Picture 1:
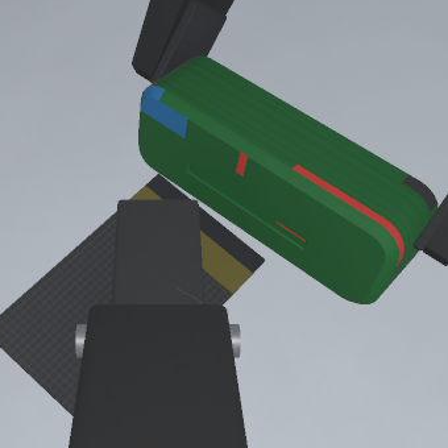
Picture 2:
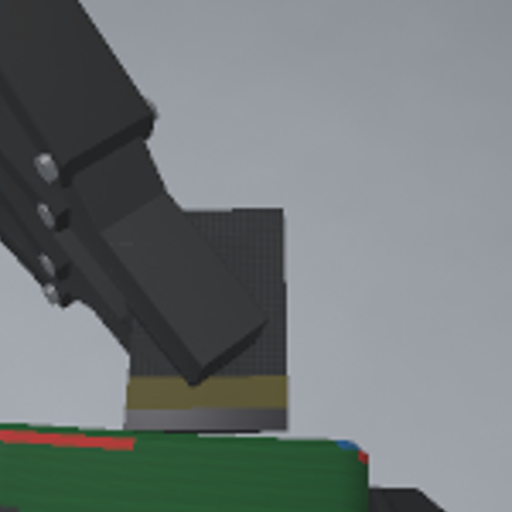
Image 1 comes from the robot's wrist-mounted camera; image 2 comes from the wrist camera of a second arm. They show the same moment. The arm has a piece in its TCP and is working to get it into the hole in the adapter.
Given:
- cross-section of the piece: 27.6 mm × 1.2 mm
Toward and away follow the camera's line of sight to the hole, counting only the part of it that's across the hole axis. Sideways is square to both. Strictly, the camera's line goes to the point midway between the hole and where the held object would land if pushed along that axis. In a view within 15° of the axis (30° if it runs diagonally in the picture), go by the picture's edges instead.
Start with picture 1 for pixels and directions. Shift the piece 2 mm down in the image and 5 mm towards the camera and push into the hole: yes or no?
No. Tilt the piece's back end 3° up in the image and 8° towards the camera, pivoting on its leading end. Twist it 8° counterclockwise, as seen from its back end. Then make that move, and guide it straight in.

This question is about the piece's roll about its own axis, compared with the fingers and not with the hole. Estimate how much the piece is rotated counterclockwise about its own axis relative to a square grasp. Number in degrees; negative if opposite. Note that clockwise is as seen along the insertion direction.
-14
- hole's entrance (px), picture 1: [243, 205]
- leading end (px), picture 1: [210, 216]
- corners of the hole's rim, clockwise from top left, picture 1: [188, 164], [305, 241], [302, 248], [187, 171]
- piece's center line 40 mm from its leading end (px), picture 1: [65, 356]
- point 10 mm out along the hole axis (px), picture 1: [211, 232]
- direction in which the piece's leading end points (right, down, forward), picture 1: [0.67, -0.64, 0.39]
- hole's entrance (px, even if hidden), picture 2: [178, 451]
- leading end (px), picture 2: [205, 431]
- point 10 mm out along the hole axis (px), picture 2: [181, 393]
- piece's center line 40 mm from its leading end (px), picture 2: [212, 237]
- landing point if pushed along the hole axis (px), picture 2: [204, 457]
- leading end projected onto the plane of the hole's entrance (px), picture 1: [224, 205]

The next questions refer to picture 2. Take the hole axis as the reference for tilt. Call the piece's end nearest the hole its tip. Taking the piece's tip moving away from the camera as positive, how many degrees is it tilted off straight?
-8°

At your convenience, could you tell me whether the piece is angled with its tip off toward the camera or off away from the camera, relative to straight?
Toward
